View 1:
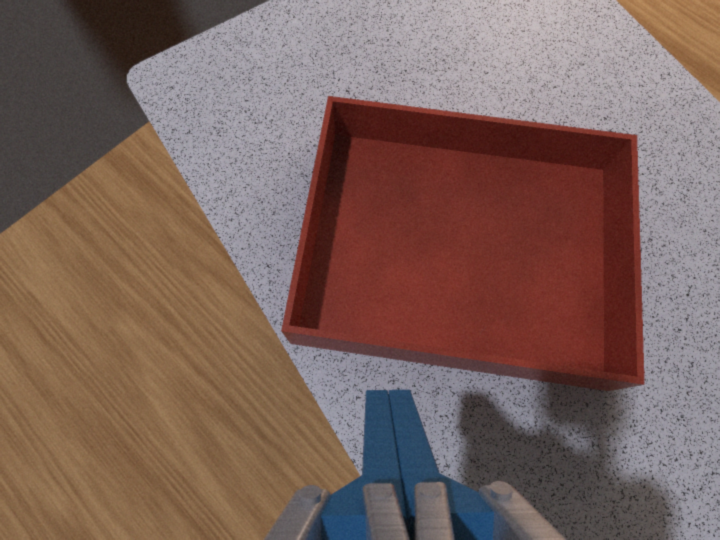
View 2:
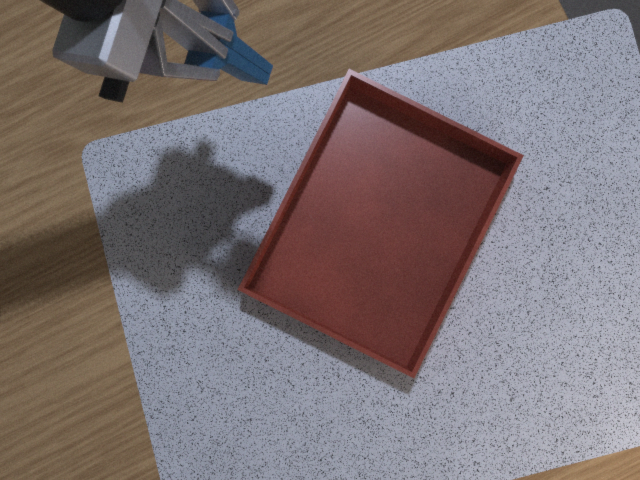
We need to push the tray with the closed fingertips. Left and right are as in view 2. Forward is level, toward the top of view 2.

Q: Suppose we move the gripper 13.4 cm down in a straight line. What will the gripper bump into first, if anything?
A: Nothing
